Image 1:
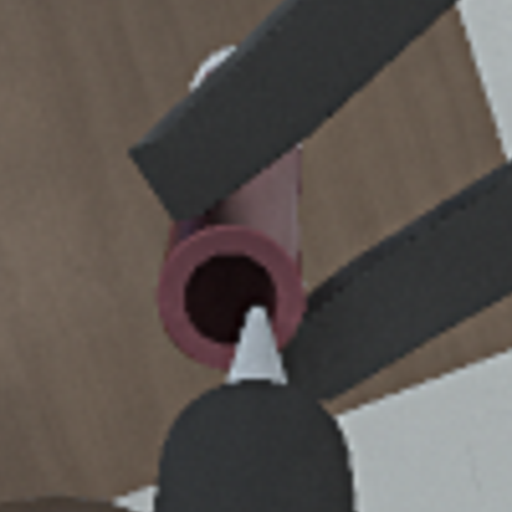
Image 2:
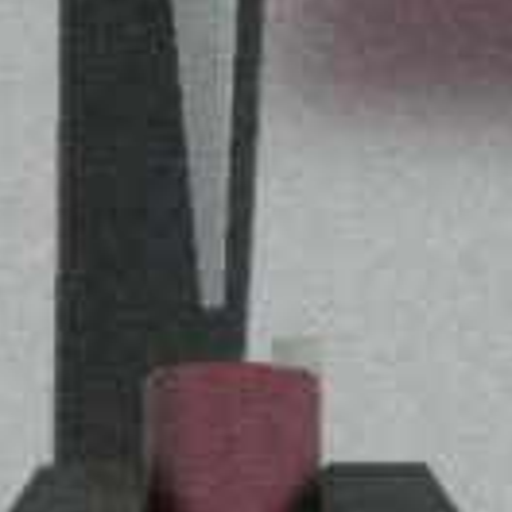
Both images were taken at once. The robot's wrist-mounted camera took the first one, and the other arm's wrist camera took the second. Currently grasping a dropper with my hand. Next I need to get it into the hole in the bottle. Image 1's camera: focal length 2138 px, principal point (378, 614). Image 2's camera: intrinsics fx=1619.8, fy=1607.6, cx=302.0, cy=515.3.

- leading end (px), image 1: (257, 315)
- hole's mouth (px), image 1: (230, 299)
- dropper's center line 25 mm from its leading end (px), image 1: (256, 378)
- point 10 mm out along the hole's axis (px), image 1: (229, 319)
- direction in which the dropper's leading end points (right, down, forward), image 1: [-0.05, -0.38, 0.93]
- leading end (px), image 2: (212, 307)
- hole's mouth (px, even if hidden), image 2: (233, 377)
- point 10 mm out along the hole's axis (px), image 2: (232, 274)
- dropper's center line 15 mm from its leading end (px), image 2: (208, 152)
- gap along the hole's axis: 6 mm
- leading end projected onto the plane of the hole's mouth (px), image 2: (212, 373)
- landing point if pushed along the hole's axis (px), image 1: (257, 302)
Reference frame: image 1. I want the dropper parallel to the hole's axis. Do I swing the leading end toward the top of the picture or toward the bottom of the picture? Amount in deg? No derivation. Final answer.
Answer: down, 1°
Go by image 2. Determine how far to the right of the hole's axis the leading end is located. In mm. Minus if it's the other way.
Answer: -2
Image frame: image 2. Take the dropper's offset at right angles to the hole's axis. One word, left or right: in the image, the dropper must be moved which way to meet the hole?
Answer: right
